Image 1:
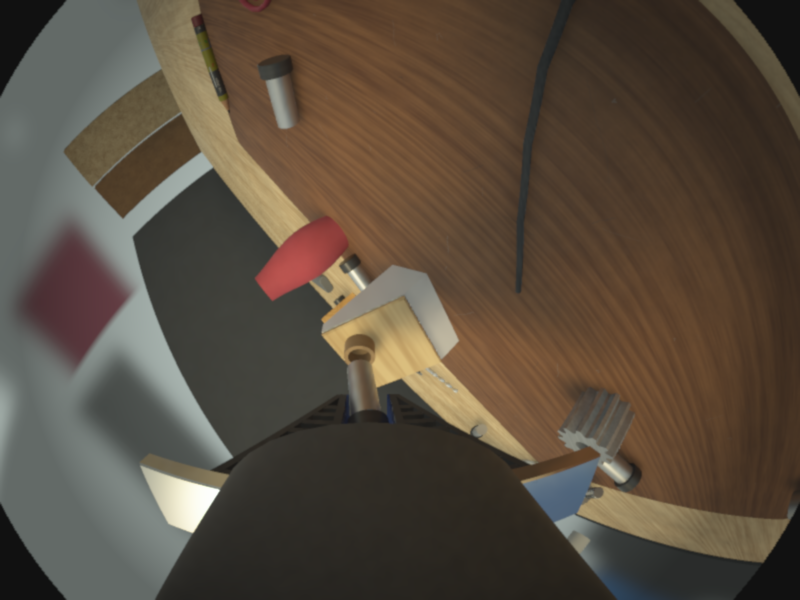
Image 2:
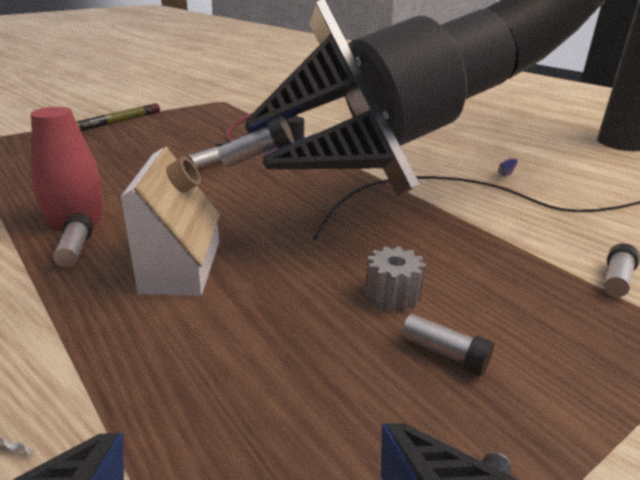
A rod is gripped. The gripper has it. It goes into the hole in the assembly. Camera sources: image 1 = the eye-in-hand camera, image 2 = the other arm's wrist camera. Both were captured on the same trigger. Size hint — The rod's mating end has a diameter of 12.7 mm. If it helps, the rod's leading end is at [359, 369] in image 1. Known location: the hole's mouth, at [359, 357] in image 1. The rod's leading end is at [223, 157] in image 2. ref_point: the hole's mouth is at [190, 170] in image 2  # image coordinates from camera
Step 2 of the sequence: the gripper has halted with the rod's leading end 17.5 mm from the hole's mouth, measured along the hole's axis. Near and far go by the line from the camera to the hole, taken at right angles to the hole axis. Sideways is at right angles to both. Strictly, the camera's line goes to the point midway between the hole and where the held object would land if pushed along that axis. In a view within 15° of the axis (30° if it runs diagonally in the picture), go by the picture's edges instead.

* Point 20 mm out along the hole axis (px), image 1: [359, 384]
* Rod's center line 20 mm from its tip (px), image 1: [364, 399]
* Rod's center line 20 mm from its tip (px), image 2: [254, 144]
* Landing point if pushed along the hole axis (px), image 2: [199, 172]
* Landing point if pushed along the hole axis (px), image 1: [360, 345]
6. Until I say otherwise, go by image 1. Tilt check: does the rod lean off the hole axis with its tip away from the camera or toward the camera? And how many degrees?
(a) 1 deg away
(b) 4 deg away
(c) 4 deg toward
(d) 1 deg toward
b
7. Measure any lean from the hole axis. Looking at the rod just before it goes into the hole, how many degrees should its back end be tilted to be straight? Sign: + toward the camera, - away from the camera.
-4°
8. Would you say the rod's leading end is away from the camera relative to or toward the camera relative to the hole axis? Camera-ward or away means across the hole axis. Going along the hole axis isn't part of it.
Toward
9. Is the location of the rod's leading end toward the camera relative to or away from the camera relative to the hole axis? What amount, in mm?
Toward, 9.3 mm
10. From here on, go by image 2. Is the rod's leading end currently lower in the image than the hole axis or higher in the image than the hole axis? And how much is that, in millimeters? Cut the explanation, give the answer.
Lower, 3.3 mm
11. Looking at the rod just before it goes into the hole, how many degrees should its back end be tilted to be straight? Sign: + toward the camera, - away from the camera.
+2°
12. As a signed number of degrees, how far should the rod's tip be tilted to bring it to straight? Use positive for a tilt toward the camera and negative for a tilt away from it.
-2°
